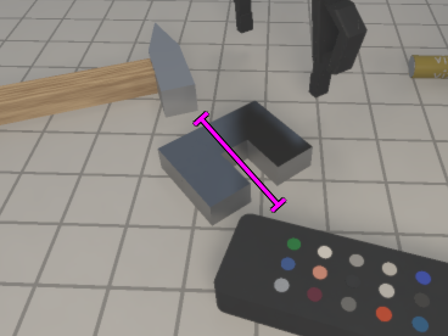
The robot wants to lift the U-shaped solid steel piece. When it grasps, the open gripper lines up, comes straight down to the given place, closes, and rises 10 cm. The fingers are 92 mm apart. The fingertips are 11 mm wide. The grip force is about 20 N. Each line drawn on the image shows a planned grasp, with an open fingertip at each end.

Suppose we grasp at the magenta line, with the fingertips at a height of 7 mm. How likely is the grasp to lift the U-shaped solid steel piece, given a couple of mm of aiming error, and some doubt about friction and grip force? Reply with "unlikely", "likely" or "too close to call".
likely
